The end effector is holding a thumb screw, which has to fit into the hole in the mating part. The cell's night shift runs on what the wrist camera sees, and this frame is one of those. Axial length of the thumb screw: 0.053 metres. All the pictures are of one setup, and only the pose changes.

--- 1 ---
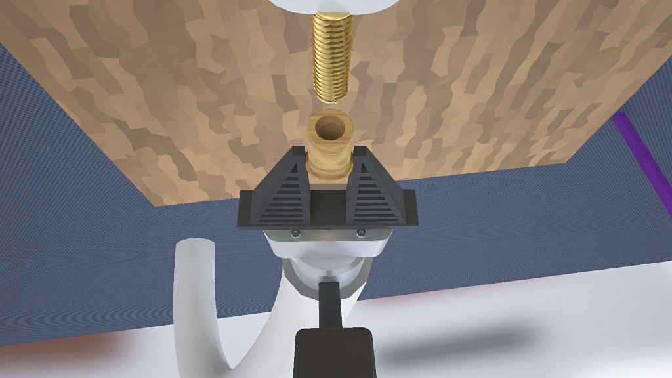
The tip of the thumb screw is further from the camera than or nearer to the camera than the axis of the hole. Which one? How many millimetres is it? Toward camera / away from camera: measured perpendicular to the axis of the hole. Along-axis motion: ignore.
0.0 mm
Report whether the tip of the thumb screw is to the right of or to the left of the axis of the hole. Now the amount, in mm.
0.0 mm
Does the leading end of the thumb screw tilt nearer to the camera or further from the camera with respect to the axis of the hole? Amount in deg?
0°
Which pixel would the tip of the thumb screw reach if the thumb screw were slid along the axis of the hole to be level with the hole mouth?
[330, 127]
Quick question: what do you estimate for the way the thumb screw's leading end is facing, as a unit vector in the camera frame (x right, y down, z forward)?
[-0.03, 0.41, 0.91]

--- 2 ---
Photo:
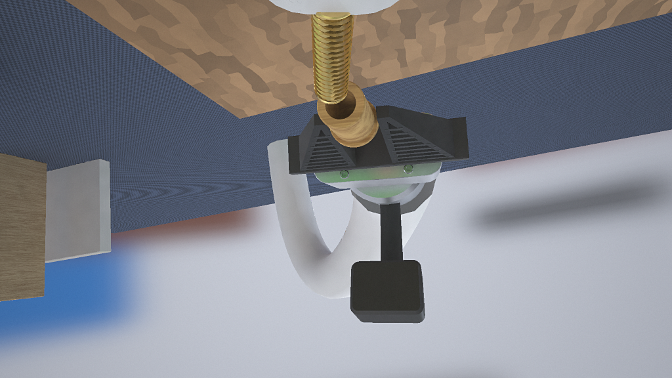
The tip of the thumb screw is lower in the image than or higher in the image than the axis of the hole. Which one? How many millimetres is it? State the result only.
0.0 mm
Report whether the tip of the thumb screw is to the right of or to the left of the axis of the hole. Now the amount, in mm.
0.0 mm
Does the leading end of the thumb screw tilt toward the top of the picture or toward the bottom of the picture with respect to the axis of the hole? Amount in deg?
Down, 19°
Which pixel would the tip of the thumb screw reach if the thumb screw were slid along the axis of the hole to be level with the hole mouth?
[340, 103]
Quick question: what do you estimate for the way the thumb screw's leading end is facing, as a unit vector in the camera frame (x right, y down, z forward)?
[-0.03, 0.41, 0.91]

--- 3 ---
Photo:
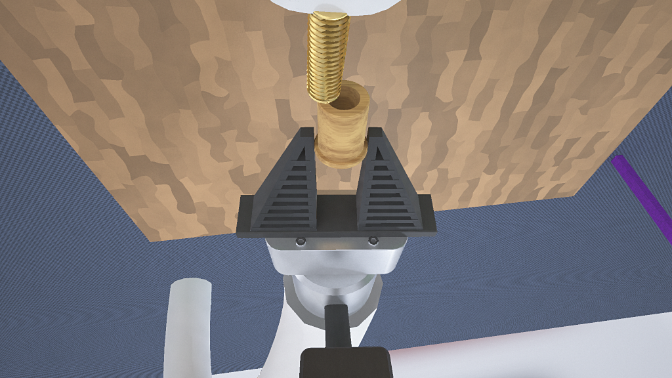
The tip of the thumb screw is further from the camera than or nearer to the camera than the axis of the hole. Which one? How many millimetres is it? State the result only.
Nearer, 1.5 mm
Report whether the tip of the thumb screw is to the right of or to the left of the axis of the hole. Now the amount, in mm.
Left, 6.0 mm
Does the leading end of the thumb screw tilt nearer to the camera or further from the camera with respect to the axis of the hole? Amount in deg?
Further, 8°
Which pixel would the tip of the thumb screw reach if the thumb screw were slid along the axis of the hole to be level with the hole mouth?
[323, 100]
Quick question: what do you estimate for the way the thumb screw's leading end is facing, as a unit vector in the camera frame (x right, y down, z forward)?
[-0.08, 0.41, 0.91]

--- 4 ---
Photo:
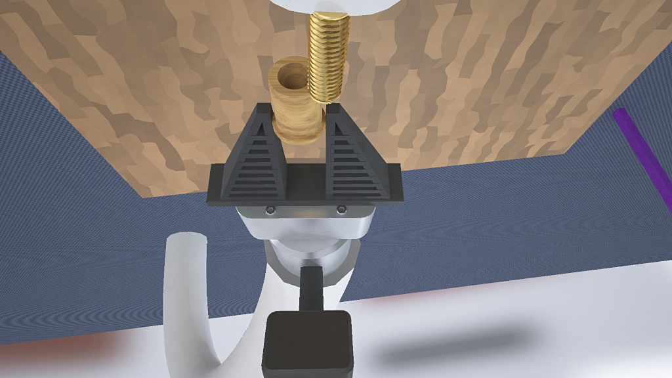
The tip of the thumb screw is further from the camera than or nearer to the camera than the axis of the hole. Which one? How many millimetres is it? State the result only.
Nearer, 6.4 mm
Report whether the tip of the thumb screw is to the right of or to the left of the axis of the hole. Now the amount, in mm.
Right, 8.5 mm
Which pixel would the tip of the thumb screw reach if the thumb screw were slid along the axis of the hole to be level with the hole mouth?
[324, 91]
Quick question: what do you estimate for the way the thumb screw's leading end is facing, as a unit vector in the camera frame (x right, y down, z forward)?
[-0.07, 0.41, 0.91]

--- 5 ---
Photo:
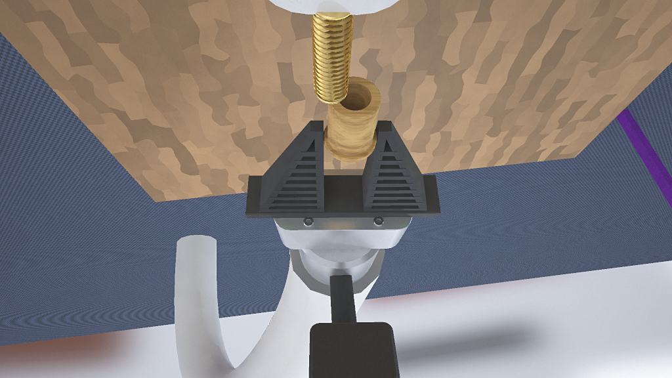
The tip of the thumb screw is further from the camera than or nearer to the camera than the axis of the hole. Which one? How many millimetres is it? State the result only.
Nearer, 1.6 mm
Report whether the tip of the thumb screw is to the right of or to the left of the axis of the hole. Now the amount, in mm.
Left, 7.1 mm
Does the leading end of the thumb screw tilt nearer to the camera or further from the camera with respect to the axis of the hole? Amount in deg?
0°
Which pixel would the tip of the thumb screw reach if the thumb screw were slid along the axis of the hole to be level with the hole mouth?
[330, 99]
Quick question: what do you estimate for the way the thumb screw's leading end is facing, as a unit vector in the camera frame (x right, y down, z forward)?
[-0.03, 0.41, 0.91]

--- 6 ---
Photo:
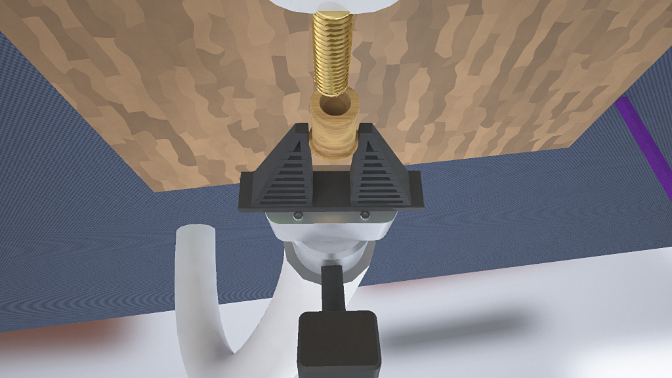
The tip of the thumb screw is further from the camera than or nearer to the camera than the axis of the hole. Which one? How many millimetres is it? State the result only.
Nearer, 1.2 mm
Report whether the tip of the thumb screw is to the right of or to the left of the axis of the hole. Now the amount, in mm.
Left, 1.4 mm
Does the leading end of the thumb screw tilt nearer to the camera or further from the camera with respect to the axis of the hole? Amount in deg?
Further, 3°
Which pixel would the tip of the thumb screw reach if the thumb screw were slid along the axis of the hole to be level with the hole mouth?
[330, 105]
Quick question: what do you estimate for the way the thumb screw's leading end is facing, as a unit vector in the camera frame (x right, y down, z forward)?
[-0.03, 0.34, 0.94]

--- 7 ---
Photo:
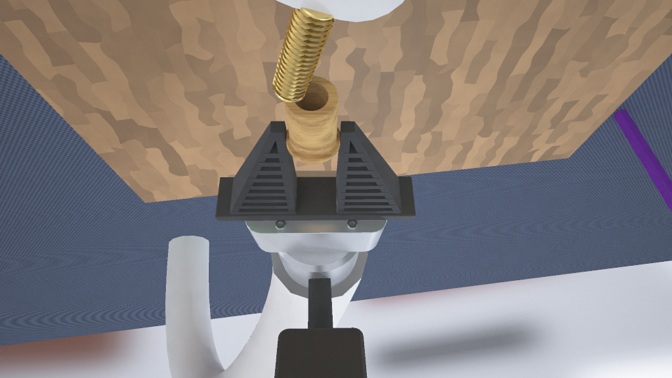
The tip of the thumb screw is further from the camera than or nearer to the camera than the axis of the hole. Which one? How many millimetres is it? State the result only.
Further, 1.3 mm
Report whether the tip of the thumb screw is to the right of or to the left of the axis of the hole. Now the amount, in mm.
Left, 6.2 mm
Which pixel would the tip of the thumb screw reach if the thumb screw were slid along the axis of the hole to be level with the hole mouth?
[289, 94]
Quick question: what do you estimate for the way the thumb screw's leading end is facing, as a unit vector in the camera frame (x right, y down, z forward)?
[-0.32, 0.41, 0.85]

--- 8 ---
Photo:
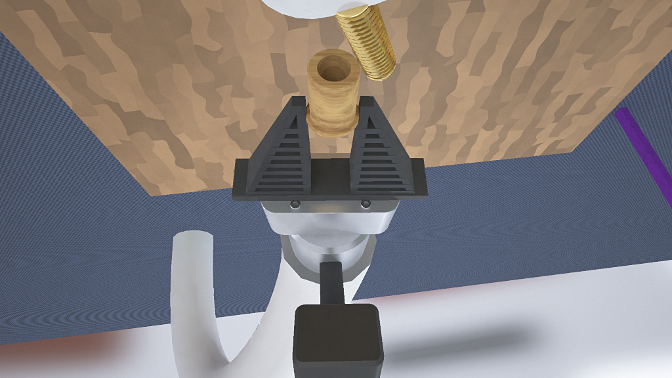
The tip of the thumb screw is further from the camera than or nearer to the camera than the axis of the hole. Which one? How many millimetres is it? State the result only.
Nearer, 0.2 mm
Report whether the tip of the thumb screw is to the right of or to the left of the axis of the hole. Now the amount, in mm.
Right, 13.4 mm
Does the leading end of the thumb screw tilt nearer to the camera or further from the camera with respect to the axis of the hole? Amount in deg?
Further, 14°
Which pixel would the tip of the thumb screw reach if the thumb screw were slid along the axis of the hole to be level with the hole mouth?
[378, 73]
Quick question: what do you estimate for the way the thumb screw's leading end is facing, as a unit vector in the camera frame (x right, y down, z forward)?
[0.32, 0.20, 0.93]
